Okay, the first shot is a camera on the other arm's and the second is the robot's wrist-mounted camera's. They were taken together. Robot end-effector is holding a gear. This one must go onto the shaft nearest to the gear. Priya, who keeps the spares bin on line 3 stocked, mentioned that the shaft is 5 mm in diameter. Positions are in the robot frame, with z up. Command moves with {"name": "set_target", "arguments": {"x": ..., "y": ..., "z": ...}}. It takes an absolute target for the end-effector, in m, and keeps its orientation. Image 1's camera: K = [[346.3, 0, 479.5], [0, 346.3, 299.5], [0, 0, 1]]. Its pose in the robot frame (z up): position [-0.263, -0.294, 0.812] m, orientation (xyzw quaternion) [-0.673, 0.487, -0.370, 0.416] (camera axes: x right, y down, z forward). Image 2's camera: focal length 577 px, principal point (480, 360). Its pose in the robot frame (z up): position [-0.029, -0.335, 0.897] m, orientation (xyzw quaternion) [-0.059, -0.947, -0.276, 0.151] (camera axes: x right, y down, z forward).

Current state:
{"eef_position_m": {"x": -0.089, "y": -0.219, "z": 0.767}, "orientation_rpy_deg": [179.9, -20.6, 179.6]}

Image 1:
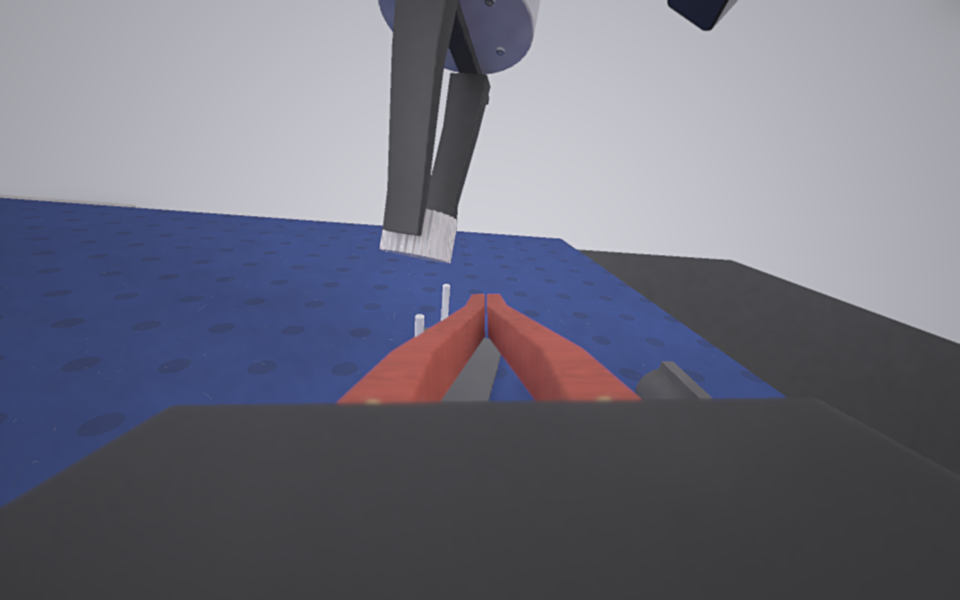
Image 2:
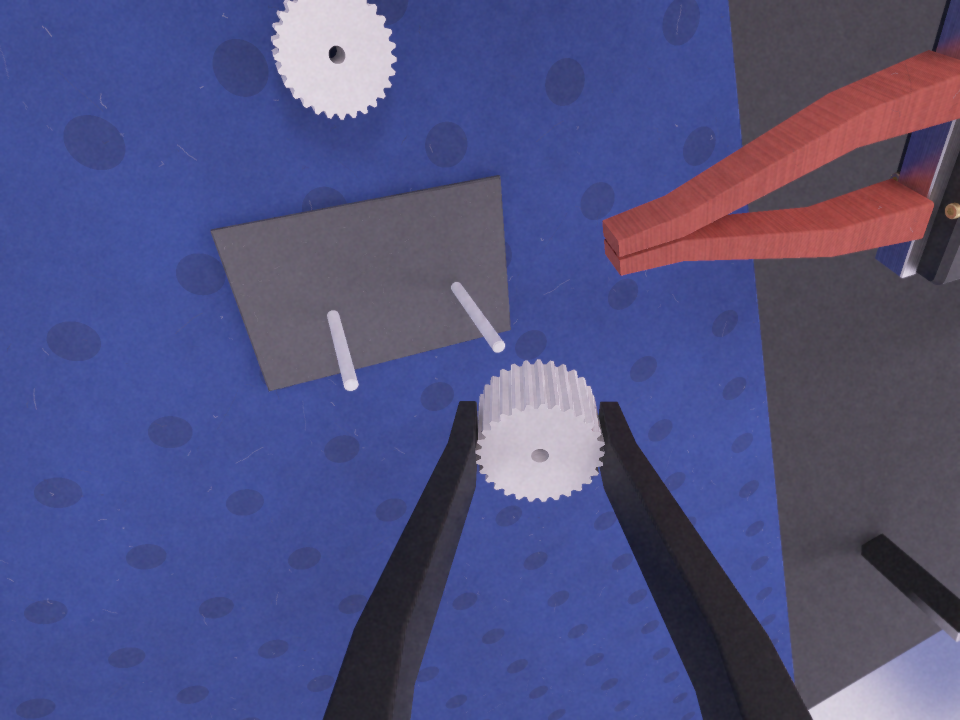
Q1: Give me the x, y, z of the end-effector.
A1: {"x": -0.089, "y": -0.219, "z": 0.767}
